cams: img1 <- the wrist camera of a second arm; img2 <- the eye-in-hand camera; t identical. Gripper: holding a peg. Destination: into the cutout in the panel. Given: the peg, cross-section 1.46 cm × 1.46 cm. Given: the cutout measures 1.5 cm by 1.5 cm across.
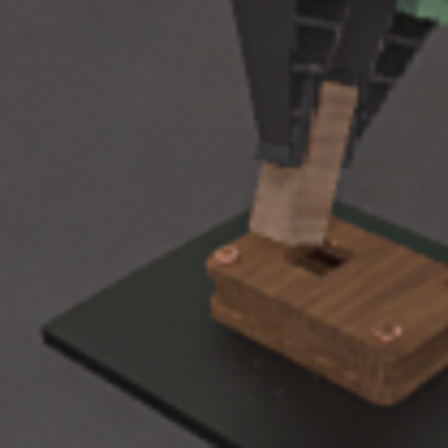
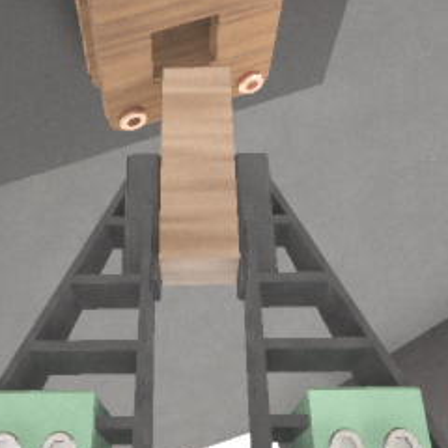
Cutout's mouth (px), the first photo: x=319, y=256
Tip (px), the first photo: x=286, y=235
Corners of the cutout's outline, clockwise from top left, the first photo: x=279, y=257, x=316, y=236, x=358, y=254, x=321, y=276
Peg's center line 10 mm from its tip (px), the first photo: x=293, y=201
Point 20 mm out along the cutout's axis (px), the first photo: x=318, y=191
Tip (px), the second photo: x=196, y=87
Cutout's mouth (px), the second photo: x=185, y=48
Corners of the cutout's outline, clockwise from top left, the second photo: x=151, y=33, x=219, y=14, x=215, y=62, x=153, y=80
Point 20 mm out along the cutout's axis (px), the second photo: x=222, y=118
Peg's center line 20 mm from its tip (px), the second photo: x=197, y=163
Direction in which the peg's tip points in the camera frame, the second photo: [-0.01, -0.84, 0.54]
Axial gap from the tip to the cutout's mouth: 3.2 mm
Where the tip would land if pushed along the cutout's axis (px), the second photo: x=191, y=77
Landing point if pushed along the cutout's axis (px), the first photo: x=286, y=245

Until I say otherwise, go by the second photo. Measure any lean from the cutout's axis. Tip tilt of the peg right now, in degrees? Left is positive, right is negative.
-21°

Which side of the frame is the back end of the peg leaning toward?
Left

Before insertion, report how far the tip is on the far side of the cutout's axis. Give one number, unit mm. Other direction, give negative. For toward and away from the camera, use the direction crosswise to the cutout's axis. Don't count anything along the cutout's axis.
10.5

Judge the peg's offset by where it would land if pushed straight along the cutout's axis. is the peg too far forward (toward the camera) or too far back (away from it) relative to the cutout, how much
too far back, 10.5 mm

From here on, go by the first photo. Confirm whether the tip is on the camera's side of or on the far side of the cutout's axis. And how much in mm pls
6.0 mm to the far side

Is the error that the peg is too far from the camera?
Yes
